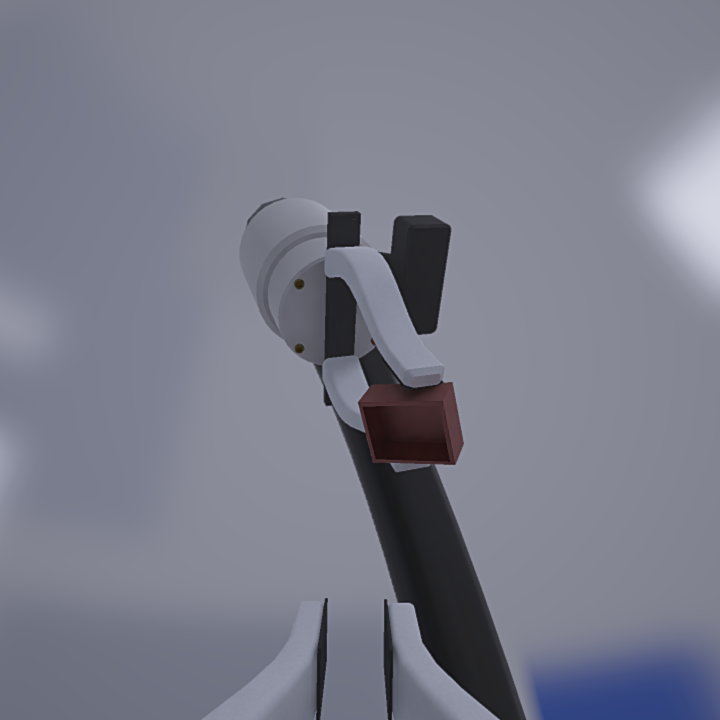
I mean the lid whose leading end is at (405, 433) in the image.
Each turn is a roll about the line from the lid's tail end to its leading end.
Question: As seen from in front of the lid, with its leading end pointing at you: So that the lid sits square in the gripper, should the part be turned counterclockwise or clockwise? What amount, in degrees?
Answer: clockwise, 17 degrees
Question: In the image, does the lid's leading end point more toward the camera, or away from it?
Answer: toward
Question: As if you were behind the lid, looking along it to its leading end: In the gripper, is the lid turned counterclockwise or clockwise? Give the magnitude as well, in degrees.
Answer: clockwise, 17 degrees
